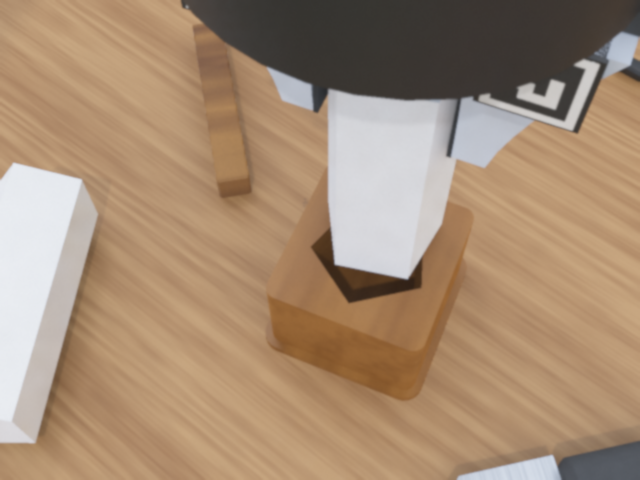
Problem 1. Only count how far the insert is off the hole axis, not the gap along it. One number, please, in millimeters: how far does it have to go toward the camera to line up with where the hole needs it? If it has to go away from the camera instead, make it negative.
+5.9 mm

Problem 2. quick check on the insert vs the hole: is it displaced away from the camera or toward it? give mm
away from the camera, 5.9 mm

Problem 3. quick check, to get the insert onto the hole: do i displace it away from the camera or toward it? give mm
toward the camera, 5.9 mm

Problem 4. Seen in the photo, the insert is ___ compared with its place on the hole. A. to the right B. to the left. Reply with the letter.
A

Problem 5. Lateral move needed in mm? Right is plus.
-1.6 mm

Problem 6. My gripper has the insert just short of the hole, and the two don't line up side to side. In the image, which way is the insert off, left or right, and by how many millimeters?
Right, 1.6 mm

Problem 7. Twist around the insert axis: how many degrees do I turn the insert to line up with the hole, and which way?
26°, counterclockwise

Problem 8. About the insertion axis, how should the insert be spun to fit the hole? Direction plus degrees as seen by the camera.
CCW 26°

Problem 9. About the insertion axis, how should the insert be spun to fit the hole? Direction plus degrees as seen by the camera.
CCW 26°
